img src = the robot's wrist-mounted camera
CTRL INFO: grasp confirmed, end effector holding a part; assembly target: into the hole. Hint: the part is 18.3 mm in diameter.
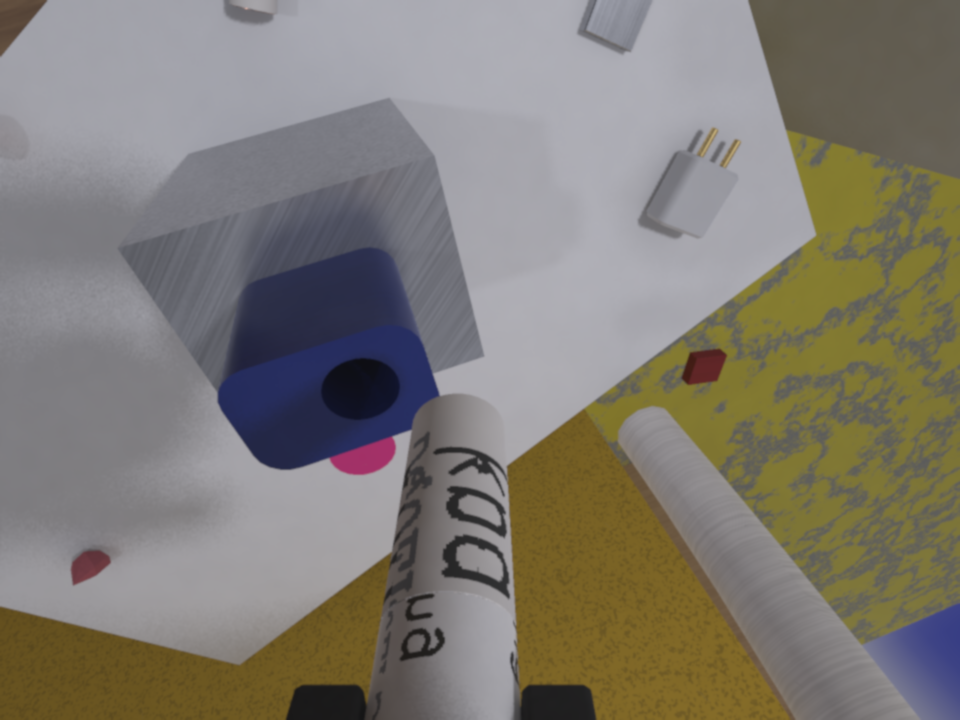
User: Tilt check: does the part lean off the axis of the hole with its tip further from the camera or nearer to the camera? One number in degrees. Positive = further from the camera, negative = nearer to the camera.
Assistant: 3
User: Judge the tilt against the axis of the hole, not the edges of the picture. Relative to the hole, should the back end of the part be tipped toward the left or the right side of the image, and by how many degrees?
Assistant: Toward the right side, 15 degrees
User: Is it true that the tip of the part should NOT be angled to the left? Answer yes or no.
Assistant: no
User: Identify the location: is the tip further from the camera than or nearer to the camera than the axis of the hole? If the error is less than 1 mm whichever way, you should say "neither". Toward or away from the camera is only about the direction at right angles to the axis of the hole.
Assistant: nearer
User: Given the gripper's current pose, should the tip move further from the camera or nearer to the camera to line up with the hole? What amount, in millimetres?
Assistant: 16.0 mm further
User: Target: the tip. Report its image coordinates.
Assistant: (458,428)
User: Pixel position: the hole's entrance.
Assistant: (361,390)
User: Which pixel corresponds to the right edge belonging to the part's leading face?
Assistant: (504,425)
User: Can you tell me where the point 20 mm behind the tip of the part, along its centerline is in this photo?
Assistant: (454,508)
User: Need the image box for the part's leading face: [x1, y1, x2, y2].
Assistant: [412, 392, 504, 461]
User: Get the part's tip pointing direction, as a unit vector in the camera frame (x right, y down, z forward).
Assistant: [0.00, -0.56, 0.83]
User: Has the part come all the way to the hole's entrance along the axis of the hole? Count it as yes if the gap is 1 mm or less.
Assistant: no
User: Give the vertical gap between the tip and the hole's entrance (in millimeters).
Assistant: 40.4
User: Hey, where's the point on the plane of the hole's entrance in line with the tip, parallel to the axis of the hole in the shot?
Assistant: (423,326)
